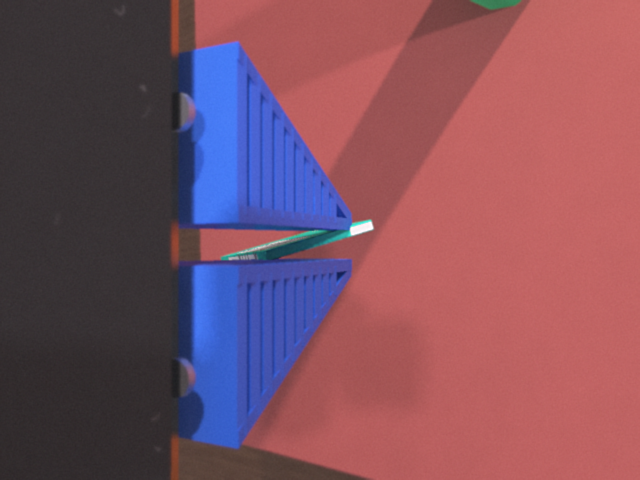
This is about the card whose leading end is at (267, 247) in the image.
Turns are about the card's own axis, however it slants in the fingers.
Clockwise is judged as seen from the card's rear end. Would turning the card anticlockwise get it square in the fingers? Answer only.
No
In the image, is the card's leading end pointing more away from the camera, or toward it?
Away
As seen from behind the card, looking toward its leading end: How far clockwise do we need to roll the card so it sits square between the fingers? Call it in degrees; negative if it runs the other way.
15
